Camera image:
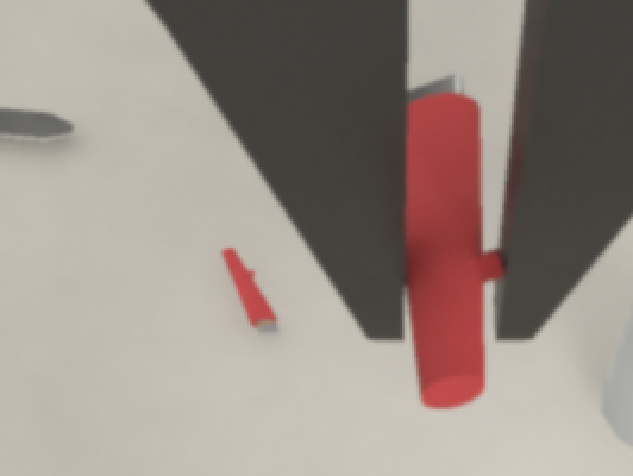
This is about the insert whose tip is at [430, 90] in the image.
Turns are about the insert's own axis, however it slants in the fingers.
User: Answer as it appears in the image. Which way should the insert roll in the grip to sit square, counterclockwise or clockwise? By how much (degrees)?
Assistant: Clockwise, 21°
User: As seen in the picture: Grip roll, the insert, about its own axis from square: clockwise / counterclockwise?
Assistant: Counterclockwise
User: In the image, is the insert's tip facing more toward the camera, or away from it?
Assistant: Away
